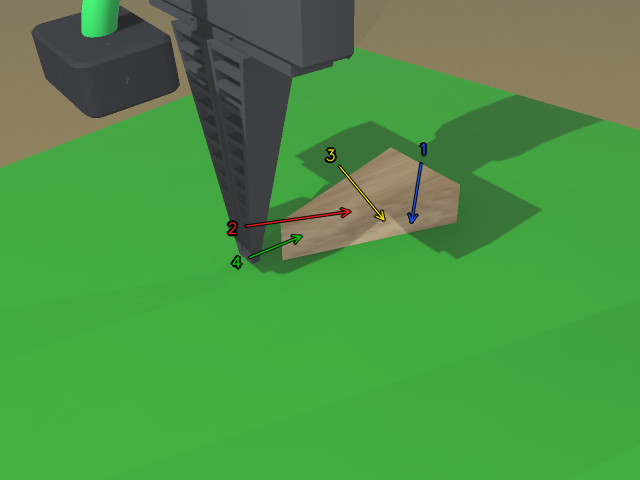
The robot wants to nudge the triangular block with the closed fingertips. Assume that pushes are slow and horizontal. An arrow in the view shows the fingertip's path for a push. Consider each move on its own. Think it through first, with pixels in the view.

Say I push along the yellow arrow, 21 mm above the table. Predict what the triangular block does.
Center of mass: [379, 201]
Path: [339, 166] to [383, 219]
Looking along the push, its line passes 11 mm right of the center of mass.
Pushing on the right turns it counterclockwise.
Answer: It slides, and turns counterclockwise by about 40° (seen from above).

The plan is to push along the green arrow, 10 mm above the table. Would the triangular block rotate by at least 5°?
Center of mass: [379, 201]
Path: [249, 257] to [300, 236]
Looking along the push, its line passes 1 mm left of the center of mass.
That leaves almost no lever to turn it.
Answer: No.
